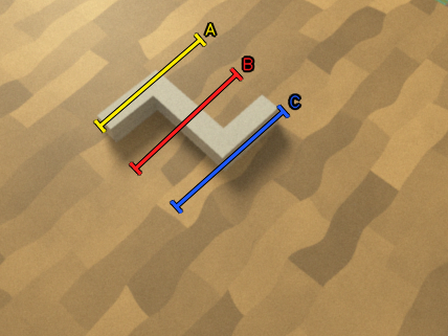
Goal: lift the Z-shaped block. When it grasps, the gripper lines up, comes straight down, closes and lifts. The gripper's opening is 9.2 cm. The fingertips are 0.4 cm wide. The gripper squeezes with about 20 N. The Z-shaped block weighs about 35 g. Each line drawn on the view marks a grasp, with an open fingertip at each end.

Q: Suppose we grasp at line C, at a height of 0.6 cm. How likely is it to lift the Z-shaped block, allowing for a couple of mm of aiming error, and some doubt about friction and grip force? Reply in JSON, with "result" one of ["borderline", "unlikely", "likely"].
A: {"result": "unlikely"}
